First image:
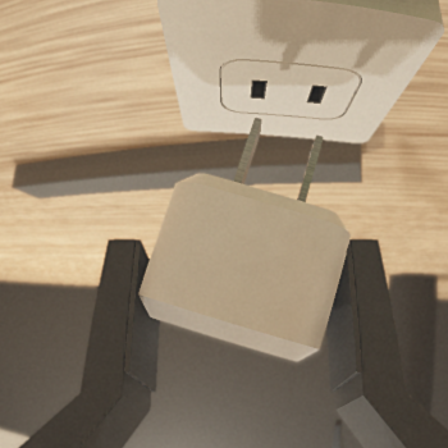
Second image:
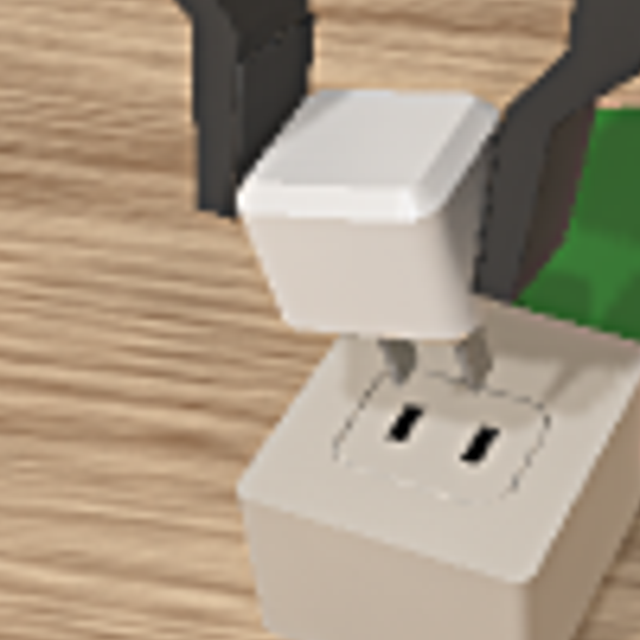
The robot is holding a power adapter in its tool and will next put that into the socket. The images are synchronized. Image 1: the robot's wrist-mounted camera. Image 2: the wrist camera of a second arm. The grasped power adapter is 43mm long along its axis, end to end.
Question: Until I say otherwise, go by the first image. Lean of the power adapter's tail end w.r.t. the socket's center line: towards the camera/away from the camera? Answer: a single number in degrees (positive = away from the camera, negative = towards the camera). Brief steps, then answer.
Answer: If it were straight, the power adapter would be seen about 65° from end-on
It's seen about 64° from end-on
Its tail end leans 65 - 64 = 1° towards the camera, so its tip points away from the camera
=> -1

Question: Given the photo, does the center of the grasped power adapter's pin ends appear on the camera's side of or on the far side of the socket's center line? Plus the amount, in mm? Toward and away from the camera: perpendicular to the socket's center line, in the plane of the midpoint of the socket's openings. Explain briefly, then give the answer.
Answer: The first image: tip at [288, 132], socket at [287, 92]
The second image: tip at [444, 377], socket at [442, 433]
Let g be the gap along the axis, d the offset away from the first image's camera, and s the offset to the right in the first image
s ≈ 0.3 mm
In the first image it looks 8.3 mm out along the axis: 0.86 g + 0.5 d = 8.3
In the second image it looks 8.5 mm out along the axis: 0.69 g - 0.67 d - 0.26 s = 8.5
Solving: g = 10.7 mm, d = -1.8 mm
=> 1.8 mm to the camera's side
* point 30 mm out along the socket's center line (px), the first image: [283, 225]
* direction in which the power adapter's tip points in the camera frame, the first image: [0.29, -0.95, 0.13]
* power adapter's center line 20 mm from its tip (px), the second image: [408, 273]
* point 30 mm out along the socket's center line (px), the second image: [432, 289]
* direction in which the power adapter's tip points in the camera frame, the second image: [0.19, 0.69, 0.70]
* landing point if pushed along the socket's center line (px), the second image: [447, 426]
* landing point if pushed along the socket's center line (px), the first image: [289, 88]

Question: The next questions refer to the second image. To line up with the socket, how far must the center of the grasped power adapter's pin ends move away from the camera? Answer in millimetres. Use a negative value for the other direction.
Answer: -1.5
